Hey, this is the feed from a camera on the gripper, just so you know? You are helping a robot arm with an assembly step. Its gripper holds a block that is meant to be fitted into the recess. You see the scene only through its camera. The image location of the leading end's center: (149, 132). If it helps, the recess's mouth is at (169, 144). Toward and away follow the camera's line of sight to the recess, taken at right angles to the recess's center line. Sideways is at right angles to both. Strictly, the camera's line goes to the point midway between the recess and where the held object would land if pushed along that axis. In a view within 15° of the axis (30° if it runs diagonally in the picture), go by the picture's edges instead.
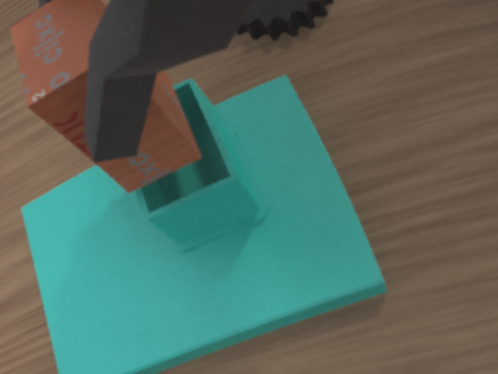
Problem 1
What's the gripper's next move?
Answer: Swing the block's tail end 4° nearer to the camera, pivoting on its leading end. Move the block 2 mm to the right and 5 mm nearer to the camera. Then guide it straight in.
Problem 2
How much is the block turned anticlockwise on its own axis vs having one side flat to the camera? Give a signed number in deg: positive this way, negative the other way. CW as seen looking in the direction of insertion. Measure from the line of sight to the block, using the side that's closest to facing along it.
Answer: -16
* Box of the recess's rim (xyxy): [116, 82, 230, 213]
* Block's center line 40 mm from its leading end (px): (58, 41)
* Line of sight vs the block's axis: 46°
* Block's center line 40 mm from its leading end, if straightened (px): (62, 49)
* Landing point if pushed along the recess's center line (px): (154, 138)
